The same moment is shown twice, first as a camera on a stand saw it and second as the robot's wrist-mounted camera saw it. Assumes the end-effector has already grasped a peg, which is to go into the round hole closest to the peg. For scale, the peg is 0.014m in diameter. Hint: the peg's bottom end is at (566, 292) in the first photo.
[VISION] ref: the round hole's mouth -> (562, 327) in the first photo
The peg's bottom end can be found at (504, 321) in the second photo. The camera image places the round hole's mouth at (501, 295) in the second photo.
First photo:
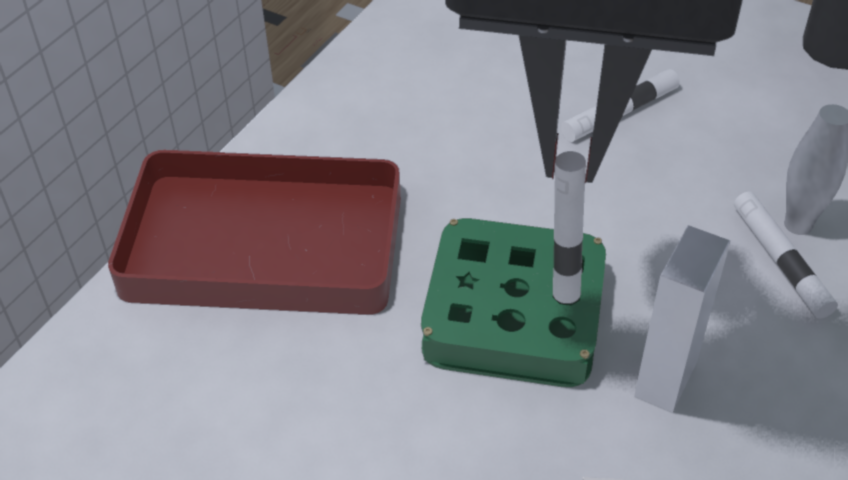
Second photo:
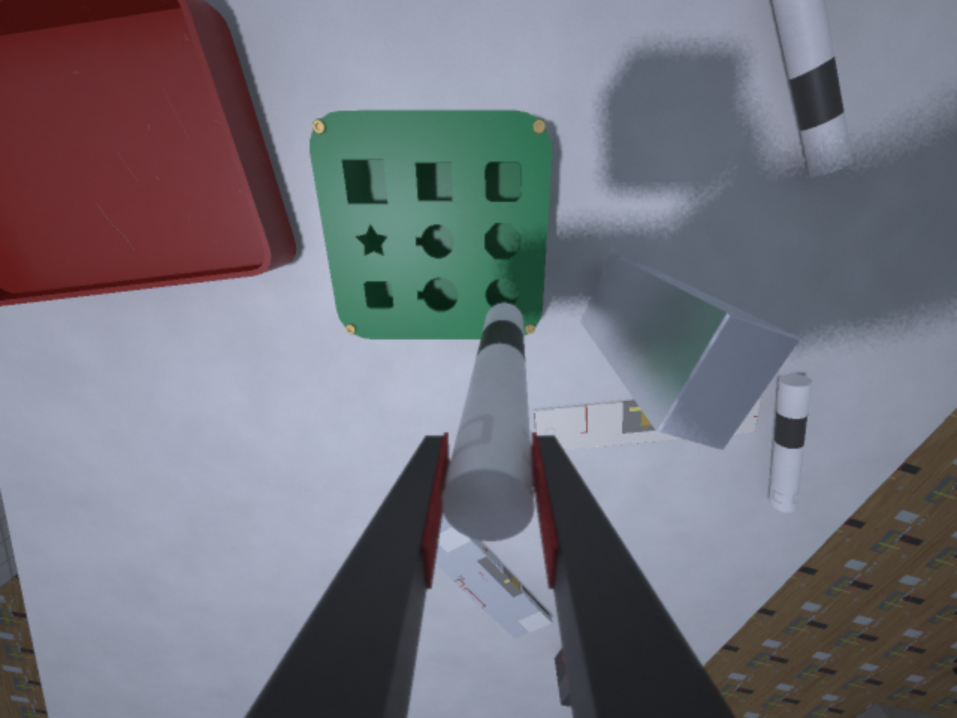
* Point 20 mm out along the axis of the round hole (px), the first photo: (565, 303)
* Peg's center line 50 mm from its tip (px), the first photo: (568, 224)
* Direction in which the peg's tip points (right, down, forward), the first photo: [0.07, 0.69, 0.72]
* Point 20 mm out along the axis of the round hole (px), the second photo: (503, 307)
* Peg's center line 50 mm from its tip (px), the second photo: (498, 381)
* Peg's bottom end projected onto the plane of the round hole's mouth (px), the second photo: (501, 299)
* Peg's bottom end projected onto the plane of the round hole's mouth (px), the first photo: (562, 330)
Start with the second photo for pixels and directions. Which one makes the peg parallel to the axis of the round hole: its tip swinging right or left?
Left
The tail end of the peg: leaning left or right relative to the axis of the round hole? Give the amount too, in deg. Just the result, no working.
Left, 4°
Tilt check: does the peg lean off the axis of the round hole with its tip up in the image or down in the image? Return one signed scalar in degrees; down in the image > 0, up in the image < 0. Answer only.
1
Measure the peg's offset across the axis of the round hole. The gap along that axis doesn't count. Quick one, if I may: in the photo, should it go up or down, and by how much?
Up, 2.0 mm
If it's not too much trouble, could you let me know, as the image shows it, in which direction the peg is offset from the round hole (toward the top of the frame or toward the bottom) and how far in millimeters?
Toward the bottom of the frame, 2.0 mm
